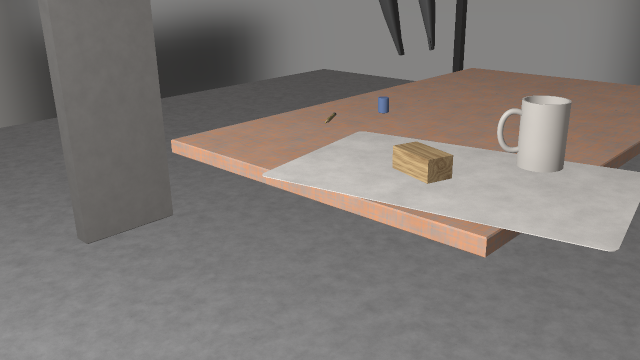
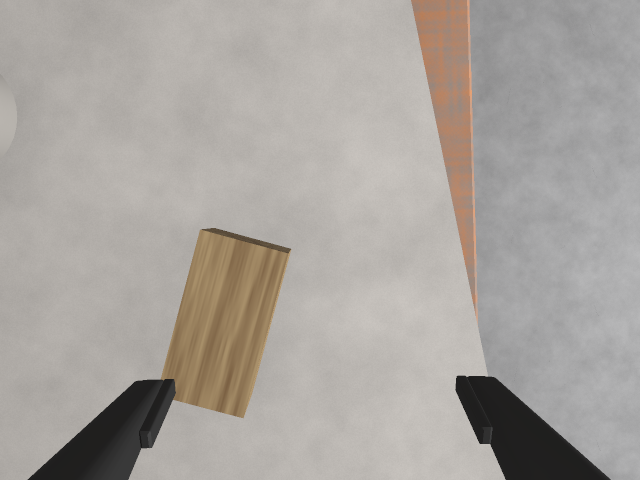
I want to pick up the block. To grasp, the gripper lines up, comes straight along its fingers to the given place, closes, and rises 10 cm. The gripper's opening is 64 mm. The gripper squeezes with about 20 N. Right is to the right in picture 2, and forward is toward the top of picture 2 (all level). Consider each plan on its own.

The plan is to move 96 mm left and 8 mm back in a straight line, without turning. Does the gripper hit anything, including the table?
No.

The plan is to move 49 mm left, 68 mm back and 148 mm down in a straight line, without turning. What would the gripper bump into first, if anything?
Nothing

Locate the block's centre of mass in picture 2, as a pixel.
(227, 317)

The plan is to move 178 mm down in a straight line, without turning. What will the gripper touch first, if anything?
The block

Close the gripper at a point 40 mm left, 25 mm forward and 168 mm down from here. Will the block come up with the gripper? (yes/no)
no

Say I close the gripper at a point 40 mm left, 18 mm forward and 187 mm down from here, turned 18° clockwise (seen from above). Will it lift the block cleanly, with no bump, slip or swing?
Yes

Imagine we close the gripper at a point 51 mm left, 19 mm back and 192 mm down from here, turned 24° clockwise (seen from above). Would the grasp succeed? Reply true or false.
true

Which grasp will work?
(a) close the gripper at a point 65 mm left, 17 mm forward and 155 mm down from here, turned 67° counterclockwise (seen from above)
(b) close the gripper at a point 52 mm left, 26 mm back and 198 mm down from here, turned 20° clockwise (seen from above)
(b)

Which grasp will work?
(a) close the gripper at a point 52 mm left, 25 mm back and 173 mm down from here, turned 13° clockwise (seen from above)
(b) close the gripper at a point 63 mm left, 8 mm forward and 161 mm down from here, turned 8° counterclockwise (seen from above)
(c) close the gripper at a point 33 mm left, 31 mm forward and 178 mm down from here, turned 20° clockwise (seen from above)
(a)

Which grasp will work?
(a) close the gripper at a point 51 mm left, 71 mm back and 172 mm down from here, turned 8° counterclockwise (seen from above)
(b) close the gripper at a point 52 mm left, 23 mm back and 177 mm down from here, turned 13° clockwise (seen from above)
(b)

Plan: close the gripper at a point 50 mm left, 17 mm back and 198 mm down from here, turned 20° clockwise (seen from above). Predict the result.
It's held firmly, and lifts cleanly.

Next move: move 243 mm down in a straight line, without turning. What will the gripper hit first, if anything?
The block
